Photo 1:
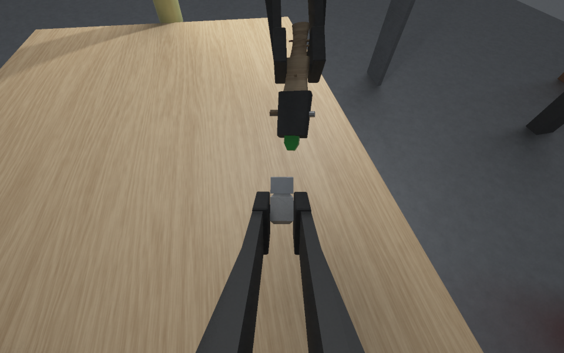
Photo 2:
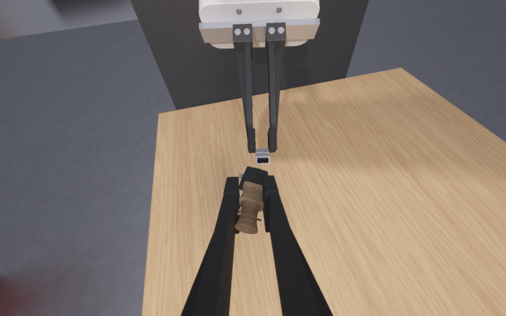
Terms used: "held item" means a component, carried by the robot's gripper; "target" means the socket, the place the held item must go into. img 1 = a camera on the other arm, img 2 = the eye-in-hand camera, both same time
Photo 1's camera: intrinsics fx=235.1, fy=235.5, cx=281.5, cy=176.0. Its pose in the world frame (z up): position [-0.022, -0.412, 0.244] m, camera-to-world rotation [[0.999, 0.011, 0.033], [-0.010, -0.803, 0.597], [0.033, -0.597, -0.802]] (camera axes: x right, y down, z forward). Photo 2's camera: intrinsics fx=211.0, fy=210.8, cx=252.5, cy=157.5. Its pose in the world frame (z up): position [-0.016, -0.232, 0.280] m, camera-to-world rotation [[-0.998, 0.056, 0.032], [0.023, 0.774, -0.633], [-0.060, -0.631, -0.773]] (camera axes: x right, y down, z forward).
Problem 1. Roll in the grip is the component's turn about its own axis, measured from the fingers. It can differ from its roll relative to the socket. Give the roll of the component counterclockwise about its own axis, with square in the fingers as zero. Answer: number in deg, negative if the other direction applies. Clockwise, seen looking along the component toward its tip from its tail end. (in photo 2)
-16

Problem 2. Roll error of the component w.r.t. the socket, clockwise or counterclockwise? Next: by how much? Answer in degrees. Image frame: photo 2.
Clockwise, 16°

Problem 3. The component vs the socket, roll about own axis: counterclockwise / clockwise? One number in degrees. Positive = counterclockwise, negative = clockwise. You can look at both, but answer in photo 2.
-16

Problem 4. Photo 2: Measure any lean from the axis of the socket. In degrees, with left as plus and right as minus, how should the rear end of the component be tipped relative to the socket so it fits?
-4°

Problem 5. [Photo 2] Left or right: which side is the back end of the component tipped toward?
Left

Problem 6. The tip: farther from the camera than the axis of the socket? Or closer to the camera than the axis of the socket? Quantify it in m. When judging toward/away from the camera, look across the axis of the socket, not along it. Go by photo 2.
Farther, 0.0015 m

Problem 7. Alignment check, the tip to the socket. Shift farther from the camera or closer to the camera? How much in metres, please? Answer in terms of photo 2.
Closer, 0.0015 m
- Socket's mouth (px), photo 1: [282, 177]
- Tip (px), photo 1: [291, 150]
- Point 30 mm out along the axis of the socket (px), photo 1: [282, 121]
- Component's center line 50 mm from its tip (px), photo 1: [298, 60]
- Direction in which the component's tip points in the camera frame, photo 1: [-0.08, 0.99, -0.08]
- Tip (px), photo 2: [257, 169]
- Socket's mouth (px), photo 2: [262, 160]
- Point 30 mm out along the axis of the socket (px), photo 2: [264, 175]
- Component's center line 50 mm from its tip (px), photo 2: [250, 203]
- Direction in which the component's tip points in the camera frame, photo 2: [0.09, -0.32, 0.94]
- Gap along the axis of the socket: 0.0146 m
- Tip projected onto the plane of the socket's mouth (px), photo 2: [257, 162]
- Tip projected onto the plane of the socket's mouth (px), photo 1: [290, 177]
